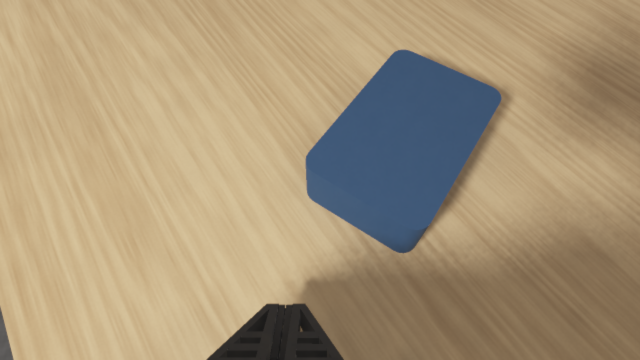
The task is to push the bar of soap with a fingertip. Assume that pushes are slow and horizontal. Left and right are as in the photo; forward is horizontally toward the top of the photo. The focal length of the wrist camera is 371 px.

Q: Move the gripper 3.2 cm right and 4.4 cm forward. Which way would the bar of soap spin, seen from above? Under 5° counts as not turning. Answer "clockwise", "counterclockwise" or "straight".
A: straight
